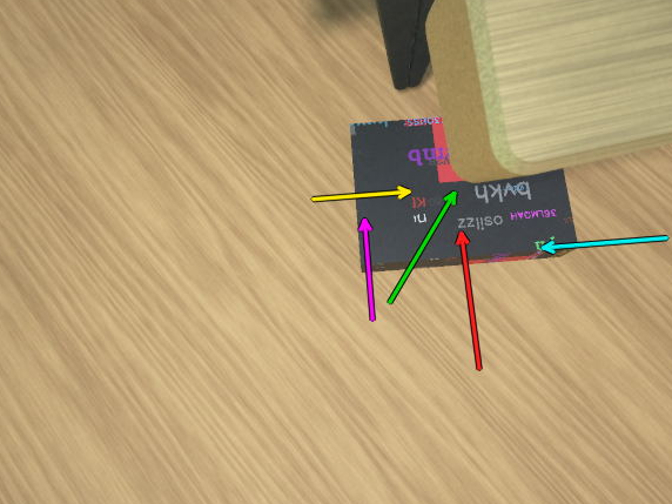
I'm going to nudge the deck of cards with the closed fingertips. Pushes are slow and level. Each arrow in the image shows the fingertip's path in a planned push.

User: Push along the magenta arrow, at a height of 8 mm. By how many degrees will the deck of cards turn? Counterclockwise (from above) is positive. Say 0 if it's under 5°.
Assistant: -21

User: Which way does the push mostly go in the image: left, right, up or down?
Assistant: up

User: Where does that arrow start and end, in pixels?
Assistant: From [372, 319] to [364, 220]
